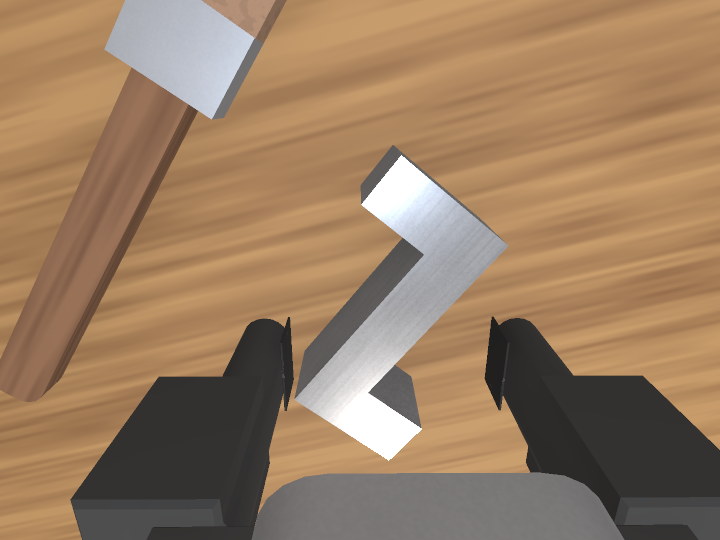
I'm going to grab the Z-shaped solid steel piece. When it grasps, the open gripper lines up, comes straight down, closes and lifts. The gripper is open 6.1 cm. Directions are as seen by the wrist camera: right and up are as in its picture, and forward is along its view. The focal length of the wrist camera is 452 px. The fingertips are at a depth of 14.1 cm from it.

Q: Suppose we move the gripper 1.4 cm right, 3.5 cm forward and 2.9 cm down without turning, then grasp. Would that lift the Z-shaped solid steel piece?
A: No.
